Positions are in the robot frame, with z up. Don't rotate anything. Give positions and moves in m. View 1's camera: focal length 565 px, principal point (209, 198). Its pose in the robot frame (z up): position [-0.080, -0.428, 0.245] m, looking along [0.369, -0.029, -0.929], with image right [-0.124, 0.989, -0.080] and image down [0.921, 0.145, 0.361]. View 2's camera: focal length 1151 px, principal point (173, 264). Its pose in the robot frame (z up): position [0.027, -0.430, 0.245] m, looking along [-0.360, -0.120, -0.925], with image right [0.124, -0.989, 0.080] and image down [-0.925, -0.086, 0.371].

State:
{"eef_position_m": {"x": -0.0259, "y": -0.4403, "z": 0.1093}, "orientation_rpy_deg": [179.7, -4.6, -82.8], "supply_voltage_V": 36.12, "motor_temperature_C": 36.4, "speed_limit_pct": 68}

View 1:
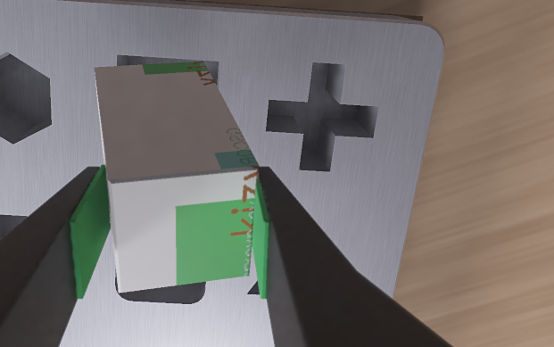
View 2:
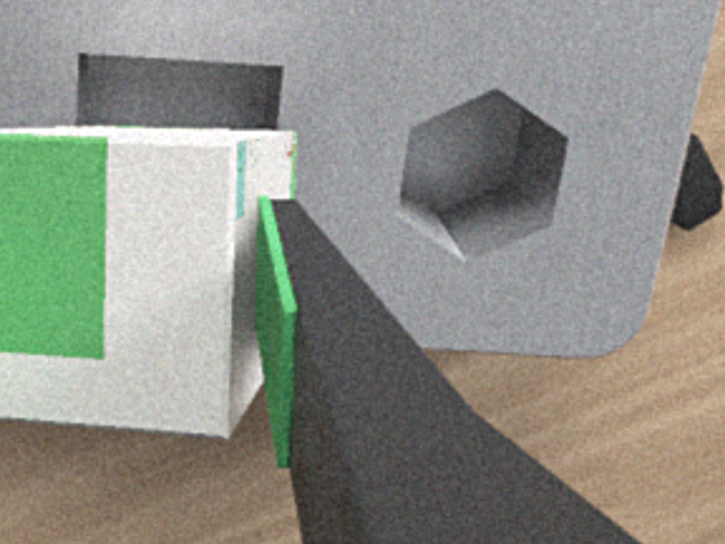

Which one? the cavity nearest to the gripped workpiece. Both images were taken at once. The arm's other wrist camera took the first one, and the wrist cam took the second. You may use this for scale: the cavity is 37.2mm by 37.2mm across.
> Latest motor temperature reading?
36.4 C
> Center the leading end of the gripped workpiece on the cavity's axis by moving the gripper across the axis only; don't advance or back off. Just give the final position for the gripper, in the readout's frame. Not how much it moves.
{"x": -0.0216, "y": -0.4367, "z": 0.1090}
